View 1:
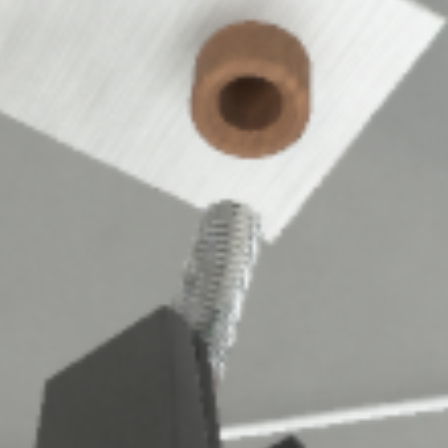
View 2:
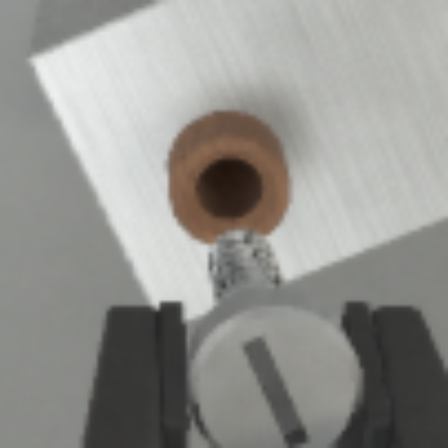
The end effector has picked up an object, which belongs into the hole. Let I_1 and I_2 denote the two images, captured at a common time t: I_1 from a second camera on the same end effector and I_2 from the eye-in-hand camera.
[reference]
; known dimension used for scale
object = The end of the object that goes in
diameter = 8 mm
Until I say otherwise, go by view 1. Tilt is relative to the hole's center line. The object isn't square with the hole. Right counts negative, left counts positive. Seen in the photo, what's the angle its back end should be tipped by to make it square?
-9°
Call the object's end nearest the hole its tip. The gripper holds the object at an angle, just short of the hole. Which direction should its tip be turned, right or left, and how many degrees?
Left, 9 degrees
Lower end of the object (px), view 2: (241, 260)
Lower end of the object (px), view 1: (233, 221)
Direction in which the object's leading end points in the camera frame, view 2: [0.00, -0.17, 0.98]
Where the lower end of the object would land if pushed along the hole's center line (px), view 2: (230, 185)
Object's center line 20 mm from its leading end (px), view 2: (252, 305)
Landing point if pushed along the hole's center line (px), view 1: (242, 116)
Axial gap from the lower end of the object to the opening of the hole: 23.1 mm
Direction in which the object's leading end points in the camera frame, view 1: [0.29, -0.71, 0.65]
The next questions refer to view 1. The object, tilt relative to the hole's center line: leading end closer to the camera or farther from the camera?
Closer
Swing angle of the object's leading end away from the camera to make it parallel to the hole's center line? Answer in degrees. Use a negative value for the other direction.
8
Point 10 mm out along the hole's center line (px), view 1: (246, 154)
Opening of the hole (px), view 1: (249, 111)
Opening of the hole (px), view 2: (230, 194)
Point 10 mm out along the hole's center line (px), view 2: (234, 225)
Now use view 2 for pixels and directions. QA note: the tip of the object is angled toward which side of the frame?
Left
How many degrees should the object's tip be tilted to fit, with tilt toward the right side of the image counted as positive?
2°
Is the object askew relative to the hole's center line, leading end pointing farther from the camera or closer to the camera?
Farther
